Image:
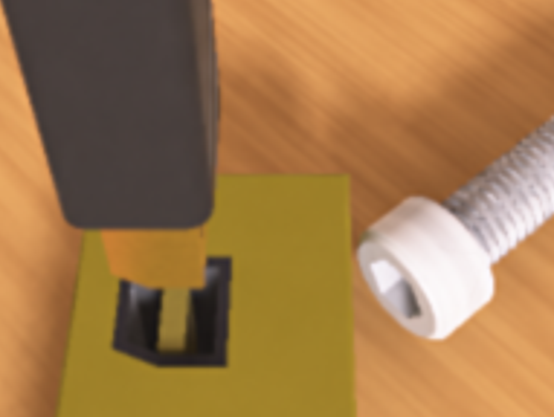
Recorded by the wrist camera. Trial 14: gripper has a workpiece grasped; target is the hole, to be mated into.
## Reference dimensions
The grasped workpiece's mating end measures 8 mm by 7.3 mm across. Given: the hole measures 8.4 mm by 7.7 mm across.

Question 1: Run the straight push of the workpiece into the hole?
Yes. It's lined up and straight, so slide it straight in.
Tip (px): (161, 244)
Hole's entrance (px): (173, 310)
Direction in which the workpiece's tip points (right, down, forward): [0.00, 0.66, 0.75]
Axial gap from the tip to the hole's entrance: 11 mm
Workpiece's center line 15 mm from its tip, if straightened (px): (140, 131)
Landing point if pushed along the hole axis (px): (173, 310)
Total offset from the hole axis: 0 mm
